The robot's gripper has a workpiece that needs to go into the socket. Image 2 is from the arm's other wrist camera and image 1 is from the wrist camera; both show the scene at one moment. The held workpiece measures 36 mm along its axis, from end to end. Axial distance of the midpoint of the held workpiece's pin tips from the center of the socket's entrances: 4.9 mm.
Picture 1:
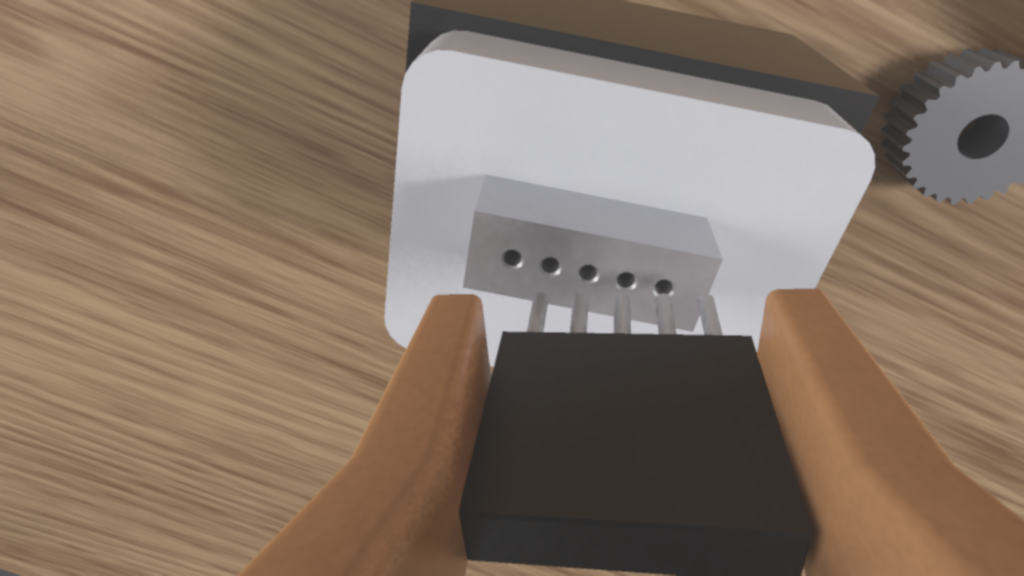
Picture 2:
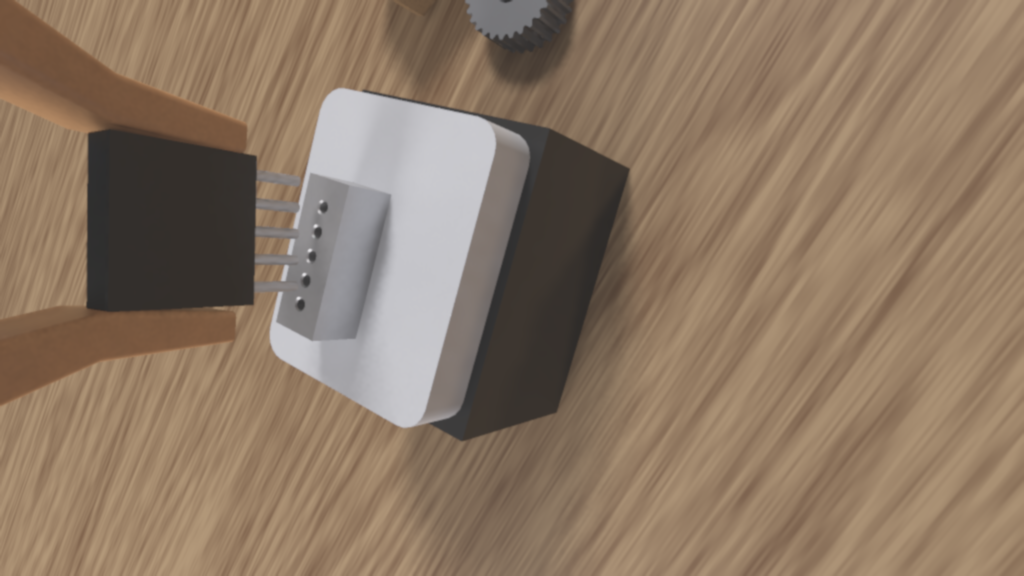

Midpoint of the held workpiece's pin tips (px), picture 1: (621, 299)
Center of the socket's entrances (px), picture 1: (588, 273)
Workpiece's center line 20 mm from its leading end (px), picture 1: (624, 410)
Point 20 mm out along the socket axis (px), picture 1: (590, 372)
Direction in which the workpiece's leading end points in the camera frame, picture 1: [0.13, -0.53, 0.84]
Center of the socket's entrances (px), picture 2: (311, 256)
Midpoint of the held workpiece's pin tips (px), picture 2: (295, 233)
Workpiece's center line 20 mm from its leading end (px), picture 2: (198, 227)
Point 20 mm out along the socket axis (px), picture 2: (220, 248)
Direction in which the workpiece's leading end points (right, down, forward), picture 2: [0.53, -0.02, 0.85]
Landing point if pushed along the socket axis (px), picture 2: (315, 236)
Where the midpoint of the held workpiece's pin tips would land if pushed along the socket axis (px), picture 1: (619, 279)
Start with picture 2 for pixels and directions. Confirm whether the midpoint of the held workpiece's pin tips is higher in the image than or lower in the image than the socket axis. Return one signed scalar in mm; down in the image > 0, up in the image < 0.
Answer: -4.1
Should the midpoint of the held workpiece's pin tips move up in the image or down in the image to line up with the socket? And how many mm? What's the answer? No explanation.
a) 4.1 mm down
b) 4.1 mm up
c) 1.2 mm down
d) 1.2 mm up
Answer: a
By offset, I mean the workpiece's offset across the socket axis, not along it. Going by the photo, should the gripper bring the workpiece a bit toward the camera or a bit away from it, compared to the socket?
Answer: A bit away from the camera, 0.8 mm.
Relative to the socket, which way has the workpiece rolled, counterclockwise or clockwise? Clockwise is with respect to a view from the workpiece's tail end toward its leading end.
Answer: Counterclockwise
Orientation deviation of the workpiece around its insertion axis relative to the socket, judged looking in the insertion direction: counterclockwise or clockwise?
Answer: counterclockwise
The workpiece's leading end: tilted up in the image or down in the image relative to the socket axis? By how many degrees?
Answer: 3 degrees up
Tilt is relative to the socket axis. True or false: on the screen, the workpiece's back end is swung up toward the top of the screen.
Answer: False
